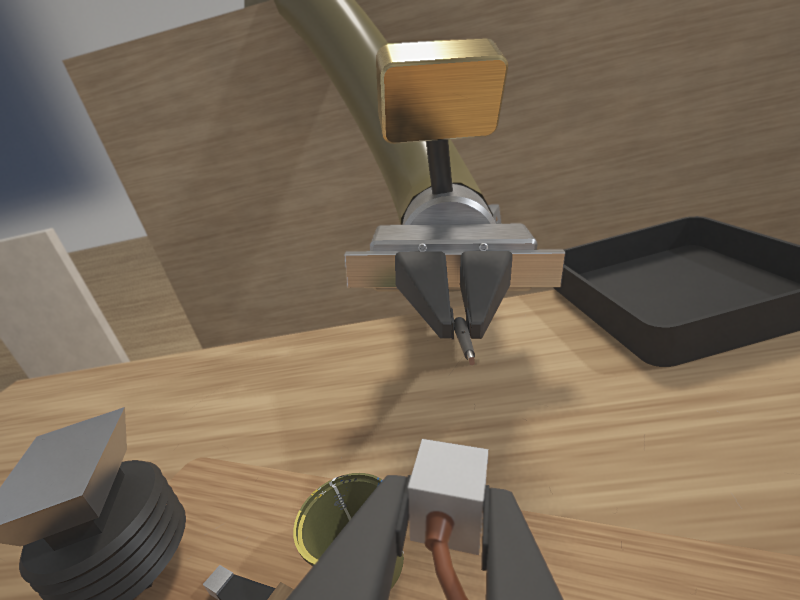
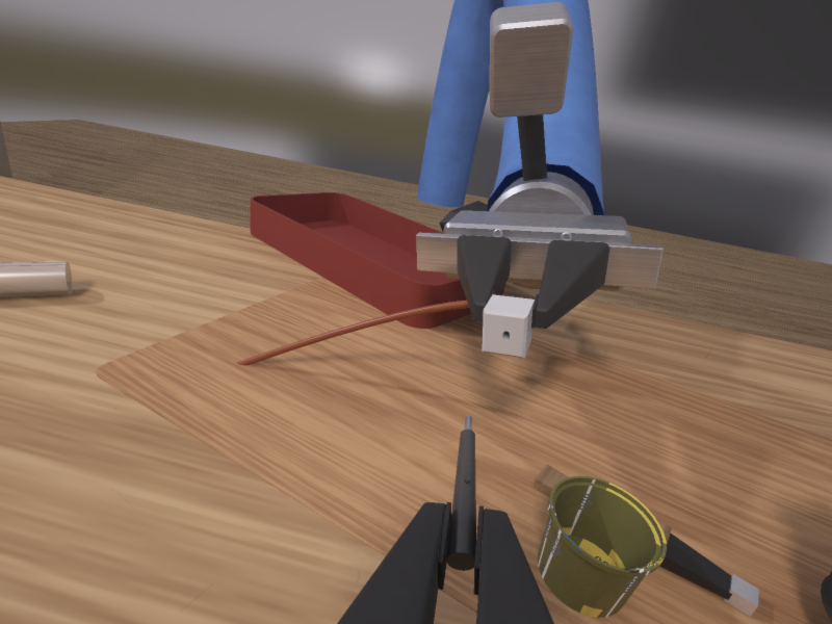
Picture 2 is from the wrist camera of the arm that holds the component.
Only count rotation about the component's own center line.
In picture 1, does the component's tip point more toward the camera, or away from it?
toward
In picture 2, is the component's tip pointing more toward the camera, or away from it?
away
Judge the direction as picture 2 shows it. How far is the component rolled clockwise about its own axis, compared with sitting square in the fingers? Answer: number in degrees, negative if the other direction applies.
9
